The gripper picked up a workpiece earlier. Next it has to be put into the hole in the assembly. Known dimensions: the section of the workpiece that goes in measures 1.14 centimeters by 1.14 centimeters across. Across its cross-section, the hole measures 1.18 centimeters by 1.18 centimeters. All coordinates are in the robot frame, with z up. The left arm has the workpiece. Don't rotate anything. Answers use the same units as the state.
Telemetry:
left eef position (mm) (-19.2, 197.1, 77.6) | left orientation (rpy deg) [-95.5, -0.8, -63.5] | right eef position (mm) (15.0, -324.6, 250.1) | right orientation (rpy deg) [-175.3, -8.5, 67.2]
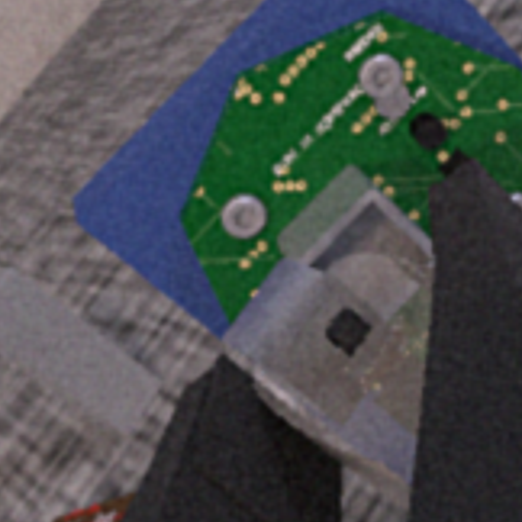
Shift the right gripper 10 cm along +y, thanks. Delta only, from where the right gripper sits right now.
(0.0, 100.0, 0.0)
